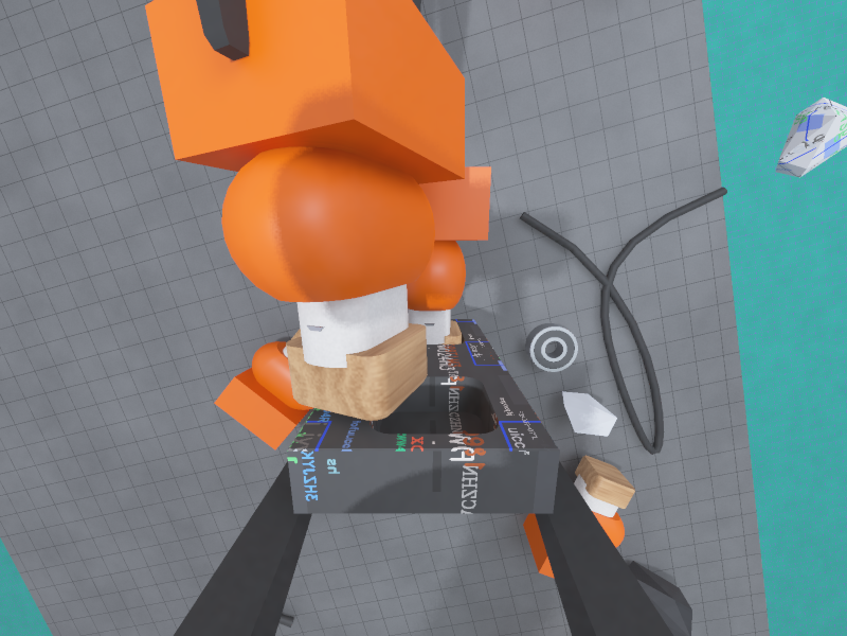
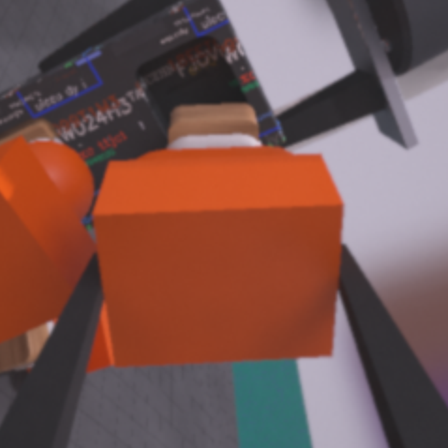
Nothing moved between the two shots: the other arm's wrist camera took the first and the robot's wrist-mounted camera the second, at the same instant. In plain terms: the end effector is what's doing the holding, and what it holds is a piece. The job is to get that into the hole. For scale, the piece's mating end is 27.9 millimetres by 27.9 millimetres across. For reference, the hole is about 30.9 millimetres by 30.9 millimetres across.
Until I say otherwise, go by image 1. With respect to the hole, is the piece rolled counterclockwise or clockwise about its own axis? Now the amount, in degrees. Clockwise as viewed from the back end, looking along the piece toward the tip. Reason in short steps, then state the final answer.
Across its tip, its midline runs from [326, 381] to [408, 396]
Matched to the hole, that would run from [316, 389] to [413, 386]
So it's rolled about 24° clockwise
Final answer: 24 degrees clockwise
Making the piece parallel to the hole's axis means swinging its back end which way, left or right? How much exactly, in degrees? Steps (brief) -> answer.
Tip at [364, 388]
50 mm back along its center line: [349, 192]
If it were straight, that would be at [355, 192]
The difference has a component of 6.8 px left
At about 4.32 px/mm, that's 6.8 / 4.32 = 1.6 mm
Its back end leans asin(1.6 / 50) = 2° that way, so its tip points right
Final answer: 2 degrees right
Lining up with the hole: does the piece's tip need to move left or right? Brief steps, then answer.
Tip at [364, 388], hole at [432, 400]
Gap along the axis ≈ 3.1 mm
Pushed straight in, it lands at [365, 398]
Its miss has a component of 67.5 px left
Scale that way ≈ 3.69 px/mm
Offset = 67.5 / 3.69 = 18.3 mm
Final answer: right
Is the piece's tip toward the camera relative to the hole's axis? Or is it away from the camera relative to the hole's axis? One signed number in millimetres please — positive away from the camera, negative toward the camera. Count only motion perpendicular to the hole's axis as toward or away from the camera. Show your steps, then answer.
Image 1: tip at [364, 388], hole at [432, 400]
Image 2: tip at [213, 141], hole at [191, 91]
Let g be the gap along the axis, d the offset away from image 1's camera, and s the offset to the right in image 1
s ≈ -18.3 mm
In image 1 it looks 2.9 mm out along the axis: 0.88 g + 0.47 d + 0.05 s = 2.9
In image 2 it looks 9.0 mm across the axis (right is positive): -0.8 d - 0.6 s = 9.0
Solving: g = 3.0 mm, d = 2.5 mm
Final answer: 2.5
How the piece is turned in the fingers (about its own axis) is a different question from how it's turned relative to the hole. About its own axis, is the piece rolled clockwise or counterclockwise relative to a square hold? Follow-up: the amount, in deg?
0 degrees
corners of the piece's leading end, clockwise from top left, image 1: [290, 402], [354, 364], [429, 376], [380, 423]
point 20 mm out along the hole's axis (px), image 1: [433, 329]
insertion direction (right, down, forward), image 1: [0.00, 0.97, 0.23]
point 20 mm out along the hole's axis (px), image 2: [189, 111]
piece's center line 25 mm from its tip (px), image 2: [215, 175]
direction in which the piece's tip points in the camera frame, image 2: [-0.04, -0.43, 0.90]
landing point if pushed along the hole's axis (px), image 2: [213, 138]
